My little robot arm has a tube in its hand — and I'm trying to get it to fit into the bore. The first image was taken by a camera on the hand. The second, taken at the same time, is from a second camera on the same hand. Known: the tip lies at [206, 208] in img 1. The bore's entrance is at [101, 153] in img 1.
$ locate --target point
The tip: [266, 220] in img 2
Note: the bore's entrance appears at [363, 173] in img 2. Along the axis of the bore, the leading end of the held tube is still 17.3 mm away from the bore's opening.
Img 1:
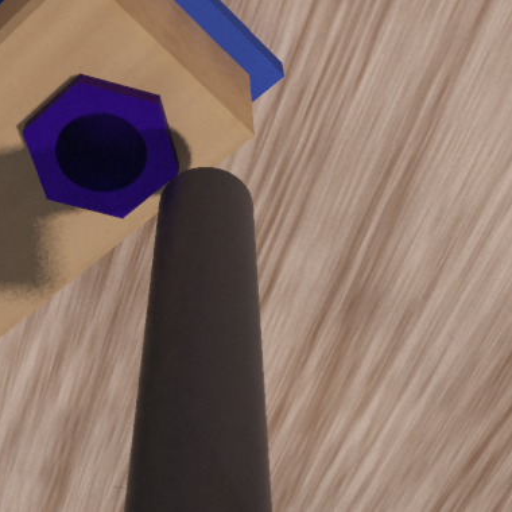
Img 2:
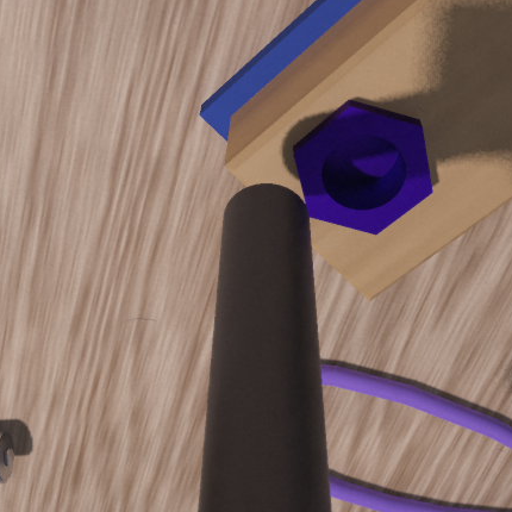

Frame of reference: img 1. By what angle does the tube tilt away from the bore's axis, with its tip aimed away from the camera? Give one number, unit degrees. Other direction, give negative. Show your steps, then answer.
Tip at [206, 208]
50 mm back along its center line: [199, 444]
If it were straight, that would be at [204, 460]
The difference has a component of 15.2 px closer to the camera
At about 6.55 px/mm, that's 15.2 / 6.55 = 2.3 mm
Its tail end leans asin(2.3 / 50) = 3° that way, so its tip points farther from the camera
=> 3
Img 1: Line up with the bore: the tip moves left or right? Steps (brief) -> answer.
Tip at [206, 208], bore at [101, 153]
Gap along the axis ≈ 17.3 mm
Pushed straight in, it lands at [206, 152]
Its miss has a component of 104.5 px right
Scale that way ≈ 5.82 px/mm
Offset = 104.5 / 5.82 = 18.0 mm
=> left
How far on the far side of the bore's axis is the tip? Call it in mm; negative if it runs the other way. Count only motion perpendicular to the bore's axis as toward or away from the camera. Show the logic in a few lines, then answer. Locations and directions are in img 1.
Img 1: tip at [206, 208], bore at [101, 153]
Img 2: tip at [266, 220], bore at [363, 173]
Let g be the gap along the axis, d the offset away from img 1's camera, and s the offset to the right in img 1
s ≈ 18.0 mm
In img 1 it looks 5.3 mm out along the axis: 0.51 g + 0.85 d - 0.09 s = 5.3
In img 2 it looks 4.6 mm out along the axis: 0.46 g - 0.84 d - 0.29 s = 4.6
Solving: g = 17.3 mm, d = -2.2 mm
=> -2.2
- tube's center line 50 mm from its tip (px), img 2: [265, 447]
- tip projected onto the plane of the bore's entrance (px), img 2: [267, 174]
